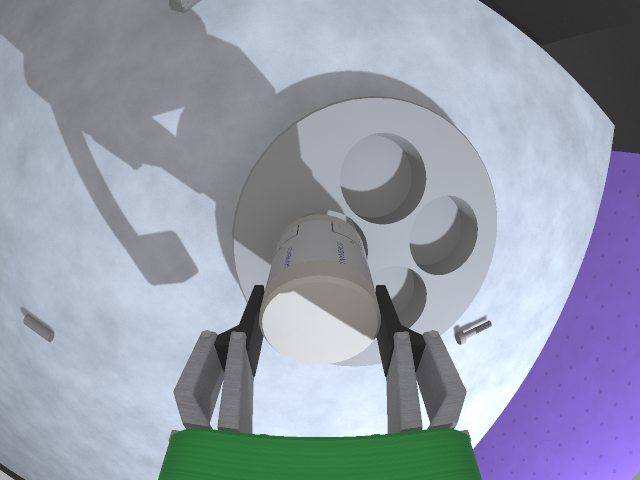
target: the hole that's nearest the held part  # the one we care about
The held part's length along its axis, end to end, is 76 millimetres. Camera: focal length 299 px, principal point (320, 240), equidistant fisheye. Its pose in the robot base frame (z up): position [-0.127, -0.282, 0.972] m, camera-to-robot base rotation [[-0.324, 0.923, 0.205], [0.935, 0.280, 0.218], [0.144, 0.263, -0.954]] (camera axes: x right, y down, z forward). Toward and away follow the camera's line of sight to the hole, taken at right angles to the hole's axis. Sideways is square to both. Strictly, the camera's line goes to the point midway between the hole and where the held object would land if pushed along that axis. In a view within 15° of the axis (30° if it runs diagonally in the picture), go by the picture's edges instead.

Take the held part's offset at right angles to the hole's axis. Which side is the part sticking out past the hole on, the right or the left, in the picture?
left
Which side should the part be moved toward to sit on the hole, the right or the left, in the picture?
right
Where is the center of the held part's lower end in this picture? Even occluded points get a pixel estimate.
(319, 253)
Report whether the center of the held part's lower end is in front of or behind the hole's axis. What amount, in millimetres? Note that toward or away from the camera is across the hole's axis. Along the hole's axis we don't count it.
6.0 mm in front
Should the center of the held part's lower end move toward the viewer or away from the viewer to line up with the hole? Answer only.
away
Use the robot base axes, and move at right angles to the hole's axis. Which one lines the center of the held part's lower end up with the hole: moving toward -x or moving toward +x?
+x
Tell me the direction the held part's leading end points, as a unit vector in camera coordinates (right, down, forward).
[0.00, -0.46, 0.89]
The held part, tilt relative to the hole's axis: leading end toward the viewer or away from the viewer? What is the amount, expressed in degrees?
8 degrees toward
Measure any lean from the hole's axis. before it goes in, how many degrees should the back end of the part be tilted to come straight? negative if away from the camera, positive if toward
+8°
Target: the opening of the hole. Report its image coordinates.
(323, 256)
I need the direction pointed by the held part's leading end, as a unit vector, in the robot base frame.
[-0.25, 0.06, -0.97]
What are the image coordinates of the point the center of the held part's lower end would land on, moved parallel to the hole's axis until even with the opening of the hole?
(318, 250)
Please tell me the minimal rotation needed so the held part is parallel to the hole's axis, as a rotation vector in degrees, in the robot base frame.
[-4, -14, 0]
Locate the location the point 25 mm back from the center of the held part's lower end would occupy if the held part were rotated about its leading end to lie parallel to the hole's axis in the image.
(325, 265)
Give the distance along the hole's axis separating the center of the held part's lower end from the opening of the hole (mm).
8.6
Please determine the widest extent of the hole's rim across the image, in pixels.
91
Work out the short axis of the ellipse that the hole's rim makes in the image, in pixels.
85
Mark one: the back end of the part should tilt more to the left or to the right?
right
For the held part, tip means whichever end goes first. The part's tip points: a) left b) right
b
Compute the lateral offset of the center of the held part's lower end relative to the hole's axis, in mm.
6.3
